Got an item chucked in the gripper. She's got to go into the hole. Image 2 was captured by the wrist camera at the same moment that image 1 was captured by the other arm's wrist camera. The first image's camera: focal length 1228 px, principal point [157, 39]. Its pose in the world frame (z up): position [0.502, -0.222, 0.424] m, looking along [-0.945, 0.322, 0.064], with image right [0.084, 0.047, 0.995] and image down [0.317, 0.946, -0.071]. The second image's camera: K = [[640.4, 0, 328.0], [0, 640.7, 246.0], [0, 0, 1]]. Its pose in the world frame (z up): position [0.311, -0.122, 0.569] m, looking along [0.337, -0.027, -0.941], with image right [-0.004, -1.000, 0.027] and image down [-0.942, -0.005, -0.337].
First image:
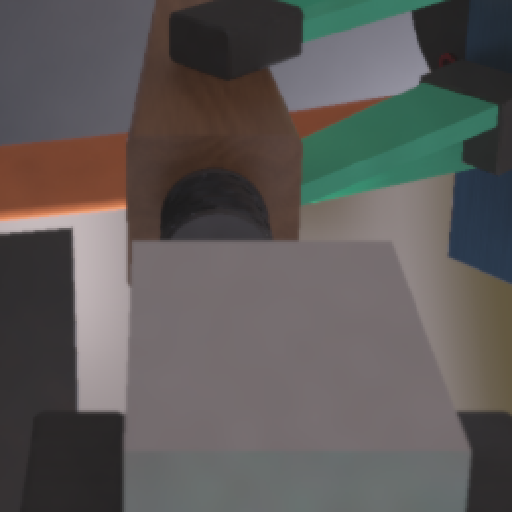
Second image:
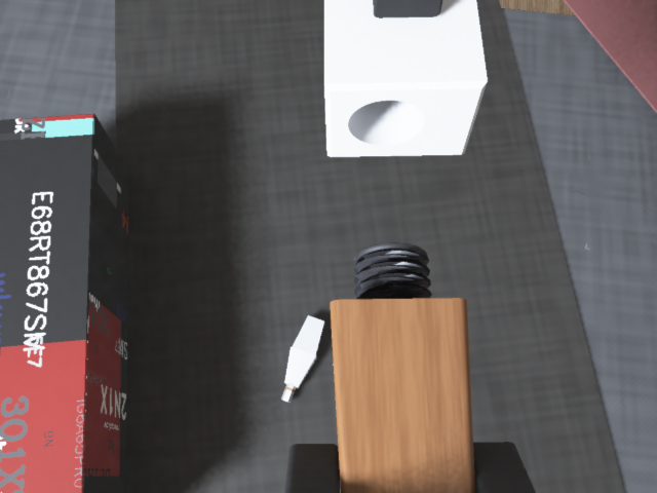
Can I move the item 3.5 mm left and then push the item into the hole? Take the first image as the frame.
Not yet. That move goes the wrong way. Move the item 3.5 mm right. Then guide it straight in.
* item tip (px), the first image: [217, 261]
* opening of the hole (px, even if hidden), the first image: [262, 398]
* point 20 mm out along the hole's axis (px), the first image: [249, 304]
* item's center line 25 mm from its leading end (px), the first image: [210, 182]
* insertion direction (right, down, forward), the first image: [0.00, 0.32, -0.95]
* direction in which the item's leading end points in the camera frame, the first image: [0.00, 0.32, -0.95]
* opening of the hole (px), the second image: [386, 123]
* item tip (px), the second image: [390, 256]
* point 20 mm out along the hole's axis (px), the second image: [390, 201]
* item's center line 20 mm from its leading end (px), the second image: [395, 349]
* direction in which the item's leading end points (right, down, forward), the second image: [-0.01, -0.91, 0.41]
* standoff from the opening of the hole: 31.2 mm
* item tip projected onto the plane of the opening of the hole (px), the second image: [384, 132]
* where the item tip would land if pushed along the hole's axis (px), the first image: [230, 399]
